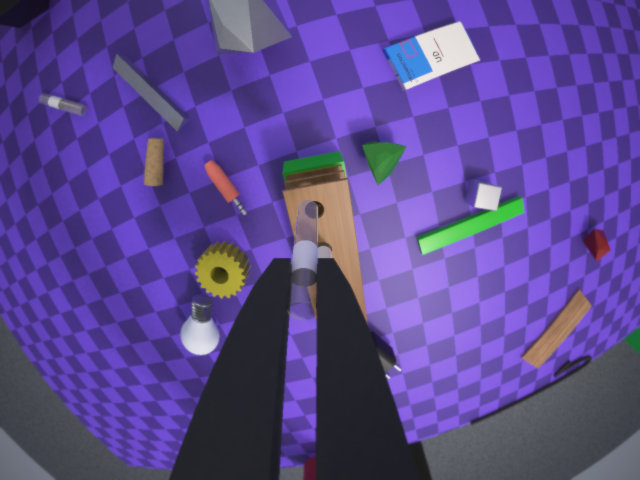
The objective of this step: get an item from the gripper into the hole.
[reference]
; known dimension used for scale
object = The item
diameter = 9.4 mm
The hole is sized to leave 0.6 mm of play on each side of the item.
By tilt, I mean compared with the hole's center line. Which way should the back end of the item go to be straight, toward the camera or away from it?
Toward the camera, by 9°.
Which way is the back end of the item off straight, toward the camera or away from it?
Away from the camera, by 9°.
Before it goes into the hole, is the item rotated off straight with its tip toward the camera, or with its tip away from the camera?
It's rotated with its tip toward the camera.
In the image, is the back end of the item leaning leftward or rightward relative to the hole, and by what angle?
Leftward, 3°
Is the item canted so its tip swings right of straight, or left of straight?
Right
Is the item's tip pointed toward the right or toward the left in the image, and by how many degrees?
Toward the right, 3°
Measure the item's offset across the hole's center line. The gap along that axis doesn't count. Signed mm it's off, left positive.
3 mm
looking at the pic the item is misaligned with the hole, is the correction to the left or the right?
to the right
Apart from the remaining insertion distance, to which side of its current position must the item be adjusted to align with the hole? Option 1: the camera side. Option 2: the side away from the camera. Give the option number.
2
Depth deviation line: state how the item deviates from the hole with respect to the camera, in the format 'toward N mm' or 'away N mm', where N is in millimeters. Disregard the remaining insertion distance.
toward 12 mm
